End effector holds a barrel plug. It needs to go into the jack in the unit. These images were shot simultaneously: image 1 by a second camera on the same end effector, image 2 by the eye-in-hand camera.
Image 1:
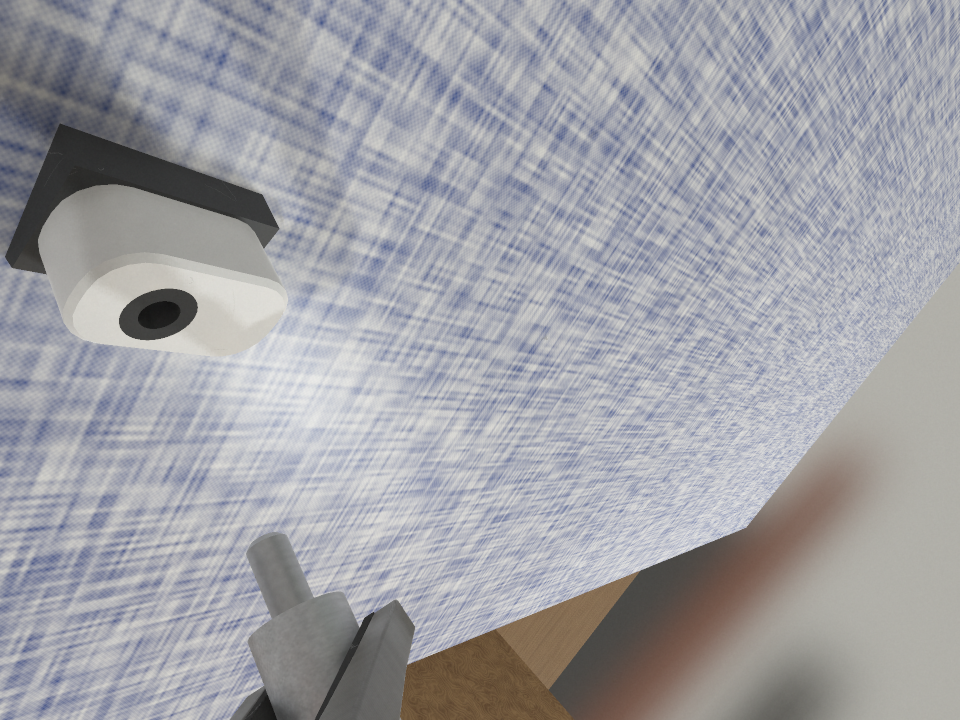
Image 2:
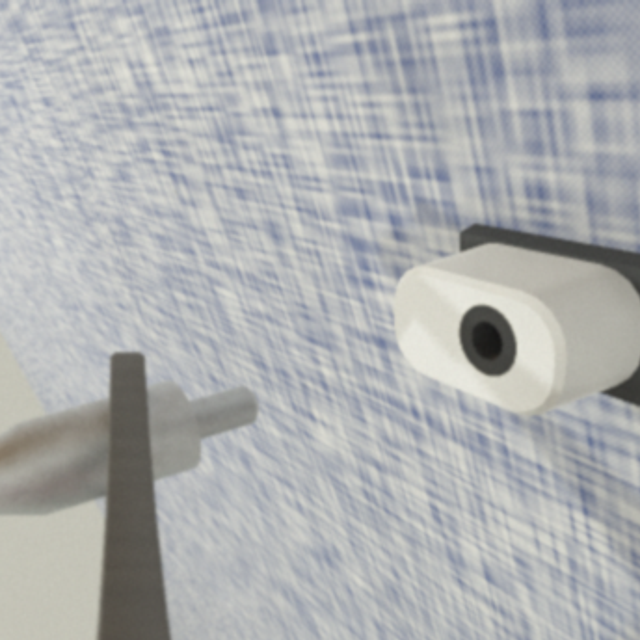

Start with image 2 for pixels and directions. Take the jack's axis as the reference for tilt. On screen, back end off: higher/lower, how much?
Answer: Higher, 2°
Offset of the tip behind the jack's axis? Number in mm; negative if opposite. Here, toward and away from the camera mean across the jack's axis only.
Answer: 1.7
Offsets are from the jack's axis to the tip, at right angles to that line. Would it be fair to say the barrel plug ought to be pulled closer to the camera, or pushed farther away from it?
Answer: pulled
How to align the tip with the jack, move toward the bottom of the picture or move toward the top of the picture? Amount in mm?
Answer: 2.7 mm down
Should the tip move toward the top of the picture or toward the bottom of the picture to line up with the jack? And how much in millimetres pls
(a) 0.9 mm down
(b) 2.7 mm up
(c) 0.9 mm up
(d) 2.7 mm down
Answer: d
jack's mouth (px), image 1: (159, 315)
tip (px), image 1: (264, 539)
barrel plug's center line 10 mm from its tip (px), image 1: (294, 610)
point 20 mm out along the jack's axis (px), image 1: (205, 422)
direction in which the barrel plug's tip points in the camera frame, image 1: [-0.48, -0.78, 0.39]
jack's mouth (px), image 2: (487, 340)
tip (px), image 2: (252, 403)
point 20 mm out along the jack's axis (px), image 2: (373, 381)
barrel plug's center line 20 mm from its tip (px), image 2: (118, 443)
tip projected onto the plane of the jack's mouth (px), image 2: (472, 326)
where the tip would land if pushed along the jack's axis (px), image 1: (171, 324)
